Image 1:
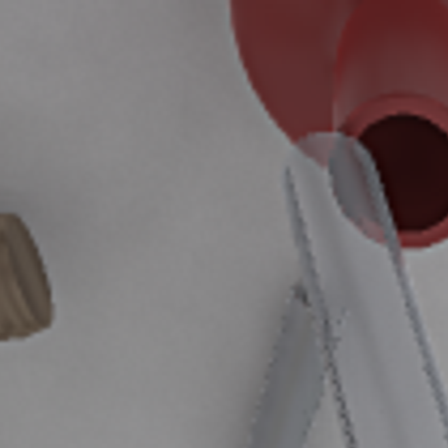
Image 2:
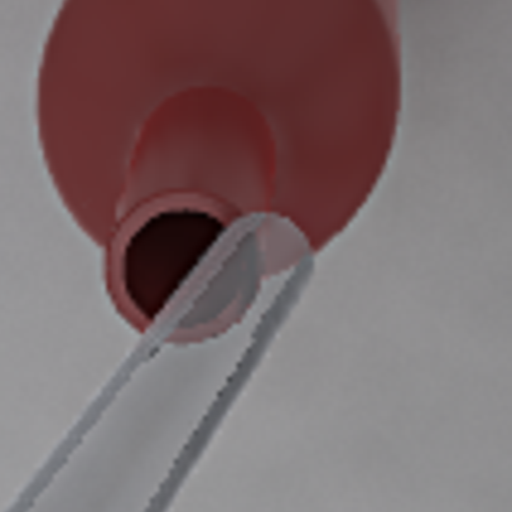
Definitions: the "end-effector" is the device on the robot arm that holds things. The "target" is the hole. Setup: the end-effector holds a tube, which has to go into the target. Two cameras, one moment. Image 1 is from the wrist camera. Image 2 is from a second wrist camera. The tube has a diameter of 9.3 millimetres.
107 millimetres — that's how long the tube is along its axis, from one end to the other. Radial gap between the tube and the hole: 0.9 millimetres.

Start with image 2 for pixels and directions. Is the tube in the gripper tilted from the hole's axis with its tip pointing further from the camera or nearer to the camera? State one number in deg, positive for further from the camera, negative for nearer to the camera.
3
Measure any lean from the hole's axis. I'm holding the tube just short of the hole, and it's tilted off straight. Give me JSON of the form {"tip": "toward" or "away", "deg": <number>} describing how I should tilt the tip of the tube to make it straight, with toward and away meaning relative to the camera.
{"tip": "toward", "deg": 3}
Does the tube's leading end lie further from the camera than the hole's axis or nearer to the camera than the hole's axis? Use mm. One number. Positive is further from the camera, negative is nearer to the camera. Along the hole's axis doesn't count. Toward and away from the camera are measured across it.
-1.8
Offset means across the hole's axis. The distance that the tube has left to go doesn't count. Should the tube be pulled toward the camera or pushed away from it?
pushed
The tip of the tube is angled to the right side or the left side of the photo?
It is angled to the right side.
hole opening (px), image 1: [405, 174]
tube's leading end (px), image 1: [328, 181]
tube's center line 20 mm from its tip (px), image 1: [358, 287]
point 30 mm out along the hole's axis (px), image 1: [406, 312]
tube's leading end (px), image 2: [262, 264]
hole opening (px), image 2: [182, 269]
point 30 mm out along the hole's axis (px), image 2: [154, 406]
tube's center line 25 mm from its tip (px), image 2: [200, 353]
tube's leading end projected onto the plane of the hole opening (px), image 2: [262, 260]
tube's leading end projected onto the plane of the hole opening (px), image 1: [329, 177]
